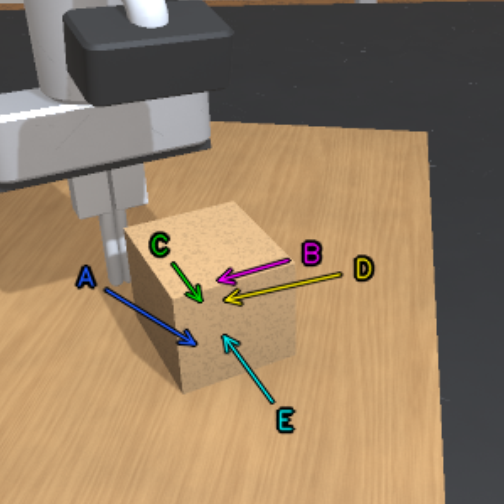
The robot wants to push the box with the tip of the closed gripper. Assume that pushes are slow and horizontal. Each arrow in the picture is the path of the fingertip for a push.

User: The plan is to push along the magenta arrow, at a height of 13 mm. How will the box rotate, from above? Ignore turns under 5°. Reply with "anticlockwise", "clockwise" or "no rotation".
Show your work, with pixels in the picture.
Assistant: The push goes from (288, 260) to (219, 280).
In the picture, it goes mostly left.
The center of mass is at (209, 291). Projected to the push's height, it's at (211, 314).
The push's line passes above the center of mass.
Pushing left, above the center of mass, turns it counterclockwise.
Answer: anticlockwise
